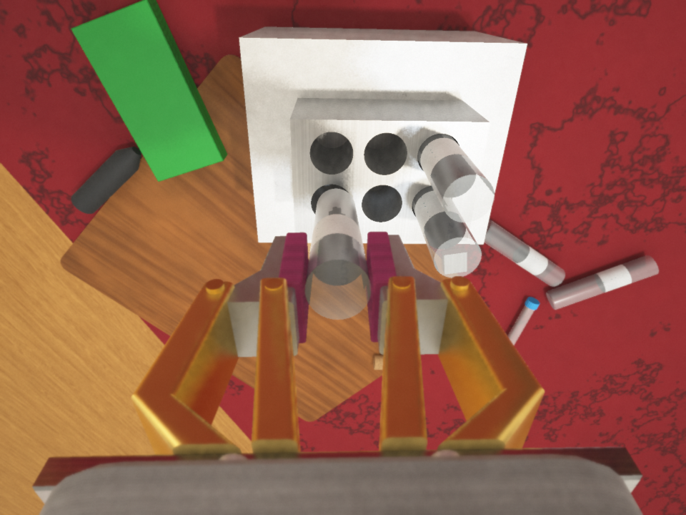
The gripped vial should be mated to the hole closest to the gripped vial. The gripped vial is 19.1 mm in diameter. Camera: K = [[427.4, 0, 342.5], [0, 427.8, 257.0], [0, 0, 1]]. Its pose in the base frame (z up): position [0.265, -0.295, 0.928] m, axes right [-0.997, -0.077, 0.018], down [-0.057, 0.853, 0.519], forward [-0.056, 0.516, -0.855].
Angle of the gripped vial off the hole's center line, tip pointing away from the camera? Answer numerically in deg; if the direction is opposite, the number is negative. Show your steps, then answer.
Tip at [336, 207]
50 mm back along its center line: [336, 240]
If it were straight, that would be at [336, 260]
The difference has a component of 19.3 px nearer to the camera
At about 2.23 px/mm, that's 19.3 / 2.23 = 8.7 mm
Its back end leans asin(8.7 / 50) = 10° that way, so its tip points further from the camera
Answer: 10
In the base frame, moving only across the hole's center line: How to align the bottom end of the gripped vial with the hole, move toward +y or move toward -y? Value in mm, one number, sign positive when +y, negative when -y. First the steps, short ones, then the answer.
Move to the right ≈ -2.3 mm, along [-1.00, -0.06, 0.00]
Move further from the camera ≈ 0.0 mm, along [-0.06, 1.00, 0.00]
y: -2.3 × -0.06 + 0.0 × 1.0 = 0.1 mm
Answer: 0.1
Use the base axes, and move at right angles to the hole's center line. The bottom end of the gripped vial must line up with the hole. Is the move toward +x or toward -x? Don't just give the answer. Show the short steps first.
Move to the right ≈ -2.3 mm, along [-1.00, -0.06, 0.00]
Move further from the camera ≈ 0.0 mm, along [-0.06, 1.00, 0.00]
x: -2.3 × -1.0 + 0.0 × -0.06 = 2.3 mm
Answer: +x
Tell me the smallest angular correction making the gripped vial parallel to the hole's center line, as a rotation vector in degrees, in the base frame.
[-10, -1, 0]
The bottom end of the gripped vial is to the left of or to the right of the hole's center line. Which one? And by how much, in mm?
2.3 mm right
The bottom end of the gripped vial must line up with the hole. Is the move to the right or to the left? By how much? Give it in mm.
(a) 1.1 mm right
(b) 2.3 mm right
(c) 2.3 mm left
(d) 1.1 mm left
c
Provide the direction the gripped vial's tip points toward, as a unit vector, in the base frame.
[-0.01, 0.17, -0.98]
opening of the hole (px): [331, 203]
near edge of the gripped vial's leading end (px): [336, 190]
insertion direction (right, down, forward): [-0.02, -0.52, 0.85]
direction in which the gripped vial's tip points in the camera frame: [-0.02, -0.36, 0.93]
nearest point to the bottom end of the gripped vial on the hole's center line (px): [331, 207]
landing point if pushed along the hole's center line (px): [335, 203]
